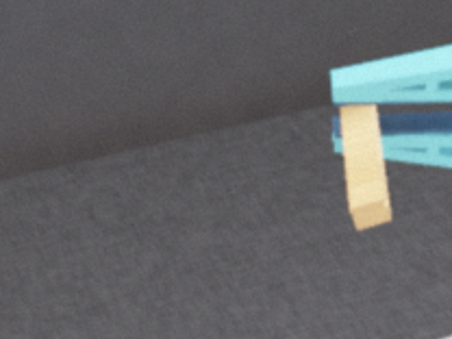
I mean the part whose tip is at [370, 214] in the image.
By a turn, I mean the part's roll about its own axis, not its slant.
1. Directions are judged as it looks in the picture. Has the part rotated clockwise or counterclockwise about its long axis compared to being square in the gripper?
Counterclockwise
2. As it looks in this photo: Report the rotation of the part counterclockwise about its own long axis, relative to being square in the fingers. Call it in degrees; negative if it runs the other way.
+15
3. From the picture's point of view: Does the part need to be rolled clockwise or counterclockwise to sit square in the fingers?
Clockwise
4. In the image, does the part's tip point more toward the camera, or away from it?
Toward
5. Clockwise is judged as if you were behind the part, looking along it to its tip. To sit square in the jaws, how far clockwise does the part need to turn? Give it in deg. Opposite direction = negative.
-15
